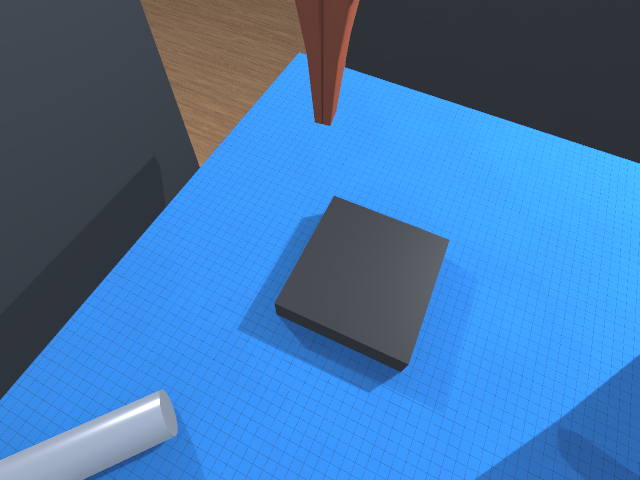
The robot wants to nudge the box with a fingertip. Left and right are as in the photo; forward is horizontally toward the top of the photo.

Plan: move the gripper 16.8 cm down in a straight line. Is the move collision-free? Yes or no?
No
